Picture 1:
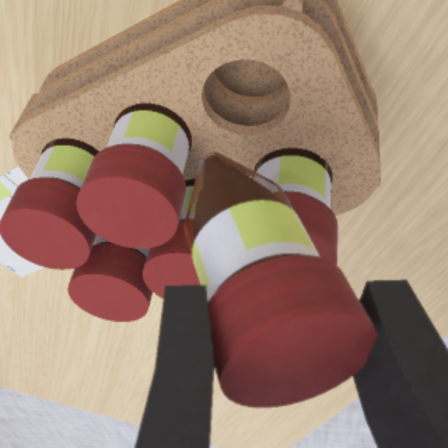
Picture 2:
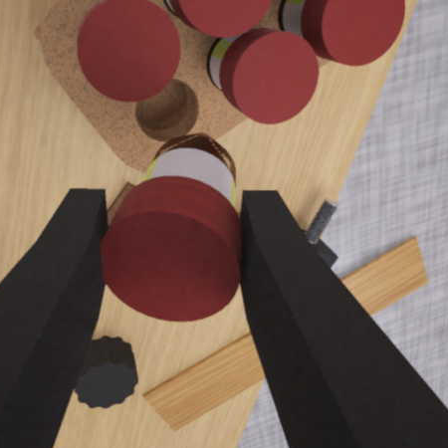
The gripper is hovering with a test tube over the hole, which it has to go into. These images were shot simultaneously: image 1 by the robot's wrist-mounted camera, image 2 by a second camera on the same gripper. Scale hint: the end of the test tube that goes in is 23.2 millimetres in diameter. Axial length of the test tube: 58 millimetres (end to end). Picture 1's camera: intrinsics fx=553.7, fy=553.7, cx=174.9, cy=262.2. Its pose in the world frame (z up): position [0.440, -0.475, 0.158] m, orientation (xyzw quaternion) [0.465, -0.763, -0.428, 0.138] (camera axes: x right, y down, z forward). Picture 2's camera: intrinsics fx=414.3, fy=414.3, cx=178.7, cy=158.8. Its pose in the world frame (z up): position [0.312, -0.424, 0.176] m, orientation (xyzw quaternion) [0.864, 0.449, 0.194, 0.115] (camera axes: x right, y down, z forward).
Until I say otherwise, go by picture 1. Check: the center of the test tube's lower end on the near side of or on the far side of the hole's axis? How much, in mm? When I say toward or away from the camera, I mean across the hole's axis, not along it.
near side, 1.6 mm
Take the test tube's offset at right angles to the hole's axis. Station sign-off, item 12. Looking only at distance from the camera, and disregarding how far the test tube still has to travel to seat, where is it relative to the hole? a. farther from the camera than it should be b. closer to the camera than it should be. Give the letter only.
b
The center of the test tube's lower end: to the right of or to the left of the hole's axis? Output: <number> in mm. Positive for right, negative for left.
-5.2
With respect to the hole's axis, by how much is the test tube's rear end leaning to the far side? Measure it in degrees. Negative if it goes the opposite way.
-8.2
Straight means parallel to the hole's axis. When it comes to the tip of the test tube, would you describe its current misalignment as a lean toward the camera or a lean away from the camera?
Away
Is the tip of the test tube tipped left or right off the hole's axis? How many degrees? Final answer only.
left, 22.2°
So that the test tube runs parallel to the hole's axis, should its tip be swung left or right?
right
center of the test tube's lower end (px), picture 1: (212, 161)
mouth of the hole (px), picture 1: (245, 99)
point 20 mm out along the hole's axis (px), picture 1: (236, 147)
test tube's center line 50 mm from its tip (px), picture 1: (282, 326)
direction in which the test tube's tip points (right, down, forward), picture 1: [-0.21, -0.71, 0.67]
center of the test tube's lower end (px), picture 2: (202, 140)
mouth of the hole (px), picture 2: (167, 111)
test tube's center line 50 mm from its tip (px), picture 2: (174, 242)
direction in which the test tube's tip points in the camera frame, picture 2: [0.16, -0.47, 0.87]
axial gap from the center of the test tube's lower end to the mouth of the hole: 28.5 mm
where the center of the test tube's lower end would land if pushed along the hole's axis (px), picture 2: (181, 115)
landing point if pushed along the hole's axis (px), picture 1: (227, 91)
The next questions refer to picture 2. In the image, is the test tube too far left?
No
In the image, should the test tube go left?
Yes
